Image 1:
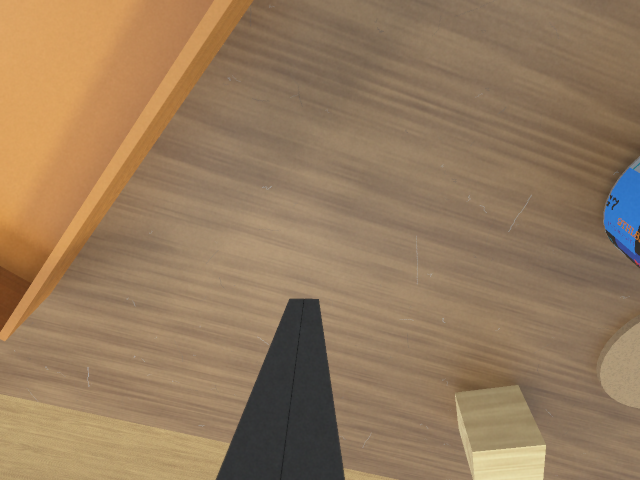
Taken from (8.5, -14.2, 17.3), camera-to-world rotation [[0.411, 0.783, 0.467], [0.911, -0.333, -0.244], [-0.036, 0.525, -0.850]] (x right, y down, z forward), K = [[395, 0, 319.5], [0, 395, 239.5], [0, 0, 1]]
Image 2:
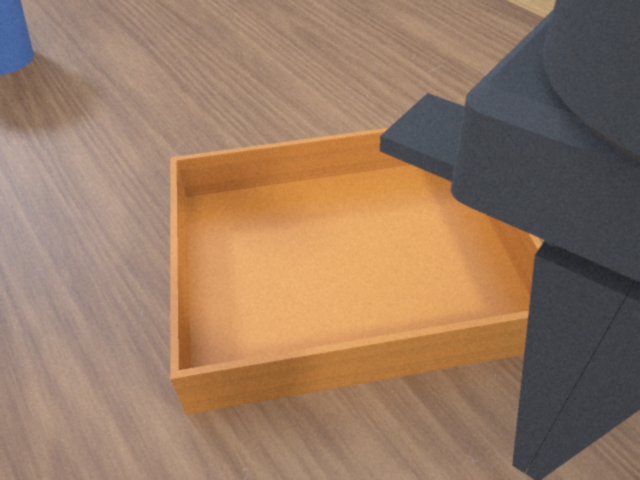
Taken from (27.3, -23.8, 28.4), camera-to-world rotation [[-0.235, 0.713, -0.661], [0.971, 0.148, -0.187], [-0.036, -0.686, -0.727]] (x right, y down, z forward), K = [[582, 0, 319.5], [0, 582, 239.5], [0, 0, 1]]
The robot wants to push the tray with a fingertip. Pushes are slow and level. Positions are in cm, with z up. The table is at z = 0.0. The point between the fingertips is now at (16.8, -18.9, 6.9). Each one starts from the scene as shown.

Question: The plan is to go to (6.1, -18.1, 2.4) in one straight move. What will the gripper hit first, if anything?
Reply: The tray

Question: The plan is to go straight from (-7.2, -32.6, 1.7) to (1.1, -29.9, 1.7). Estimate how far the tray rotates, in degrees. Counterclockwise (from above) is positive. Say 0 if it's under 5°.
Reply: 0

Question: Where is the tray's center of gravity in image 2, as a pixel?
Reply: (347, 252)

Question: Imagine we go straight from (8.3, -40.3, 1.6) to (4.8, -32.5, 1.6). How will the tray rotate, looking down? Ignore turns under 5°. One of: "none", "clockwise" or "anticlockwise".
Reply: none

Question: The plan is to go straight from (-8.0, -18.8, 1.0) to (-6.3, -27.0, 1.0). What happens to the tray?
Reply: It slides, and turns counterclockwise by about 20° (seen from above).

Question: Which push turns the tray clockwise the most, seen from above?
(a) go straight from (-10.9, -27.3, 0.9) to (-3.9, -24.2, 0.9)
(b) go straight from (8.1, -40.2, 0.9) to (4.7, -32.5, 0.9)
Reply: (a)

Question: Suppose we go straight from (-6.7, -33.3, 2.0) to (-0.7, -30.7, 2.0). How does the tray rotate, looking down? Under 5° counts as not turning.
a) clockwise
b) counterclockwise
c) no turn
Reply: c

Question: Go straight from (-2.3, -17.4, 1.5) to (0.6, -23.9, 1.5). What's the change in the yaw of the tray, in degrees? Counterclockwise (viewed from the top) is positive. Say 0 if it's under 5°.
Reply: 0

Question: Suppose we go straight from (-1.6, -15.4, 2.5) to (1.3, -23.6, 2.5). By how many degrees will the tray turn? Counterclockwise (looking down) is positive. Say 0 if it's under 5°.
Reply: 0
